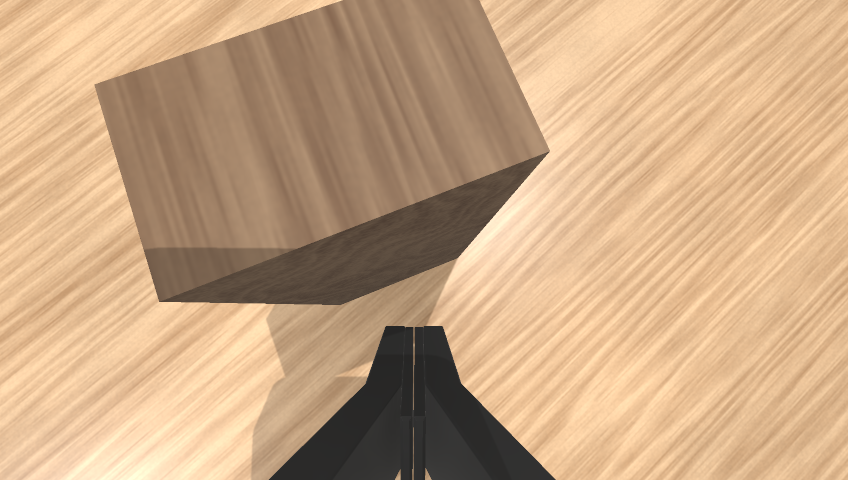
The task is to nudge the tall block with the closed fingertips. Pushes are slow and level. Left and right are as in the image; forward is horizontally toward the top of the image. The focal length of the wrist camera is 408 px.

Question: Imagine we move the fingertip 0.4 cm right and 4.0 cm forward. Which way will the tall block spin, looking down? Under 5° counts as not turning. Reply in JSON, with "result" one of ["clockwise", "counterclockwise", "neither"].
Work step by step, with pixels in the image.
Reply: The push goes from [414, 362] to [433, 191].
In the image, it goes mostly up.
The center of mass is at [371, 216]. Projected to the push's height, it's at [381, 236].
The push's line passes right of the center of mass.
Pushing up, right of the center of mass, turns it counterclockwise.
Answer: {"result": "counterclockwise"}
